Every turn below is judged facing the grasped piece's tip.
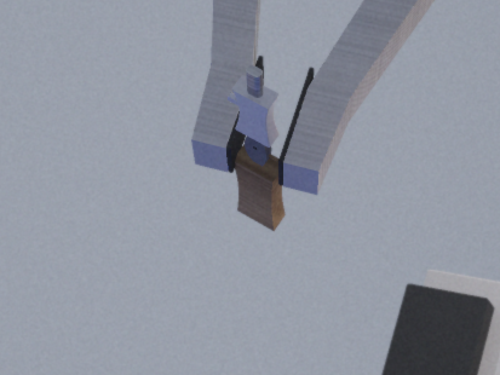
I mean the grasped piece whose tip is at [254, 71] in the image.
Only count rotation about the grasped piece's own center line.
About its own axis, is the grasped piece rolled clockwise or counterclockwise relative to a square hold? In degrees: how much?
clockwise, 16°
